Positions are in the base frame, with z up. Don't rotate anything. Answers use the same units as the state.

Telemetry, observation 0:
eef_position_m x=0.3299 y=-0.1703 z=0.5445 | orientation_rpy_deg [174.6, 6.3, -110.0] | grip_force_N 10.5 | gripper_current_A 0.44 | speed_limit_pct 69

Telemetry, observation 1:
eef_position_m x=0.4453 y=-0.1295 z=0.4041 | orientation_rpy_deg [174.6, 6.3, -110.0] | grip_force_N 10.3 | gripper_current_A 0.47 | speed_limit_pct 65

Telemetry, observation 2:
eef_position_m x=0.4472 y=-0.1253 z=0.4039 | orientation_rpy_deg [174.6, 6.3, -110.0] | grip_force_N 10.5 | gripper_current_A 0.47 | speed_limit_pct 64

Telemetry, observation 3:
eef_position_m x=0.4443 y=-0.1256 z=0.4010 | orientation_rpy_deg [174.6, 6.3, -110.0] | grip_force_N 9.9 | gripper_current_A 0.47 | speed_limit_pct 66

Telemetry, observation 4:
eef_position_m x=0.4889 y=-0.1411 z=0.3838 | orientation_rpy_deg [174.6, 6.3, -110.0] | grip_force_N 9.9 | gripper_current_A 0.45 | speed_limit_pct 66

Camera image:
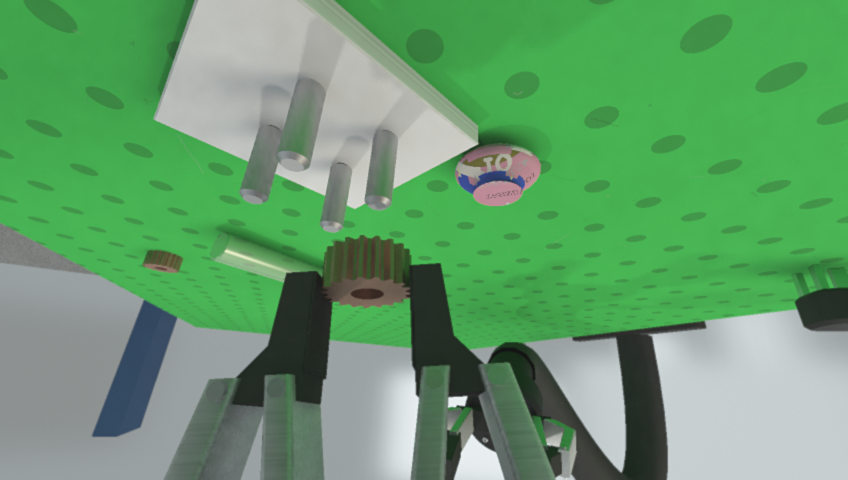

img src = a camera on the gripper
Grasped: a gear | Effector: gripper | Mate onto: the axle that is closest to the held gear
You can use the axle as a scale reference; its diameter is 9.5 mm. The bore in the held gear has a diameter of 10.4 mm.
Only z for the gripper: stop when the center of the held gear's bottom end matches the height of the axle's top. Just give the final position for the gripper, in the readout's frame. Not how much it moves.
x=0.4889 y=-0.1411 z=0.3659
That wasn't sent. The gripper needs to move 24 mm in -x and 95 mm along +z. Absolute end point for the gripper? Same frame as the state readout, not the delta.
x=0.4649 y=-0.1411 z=0.4788
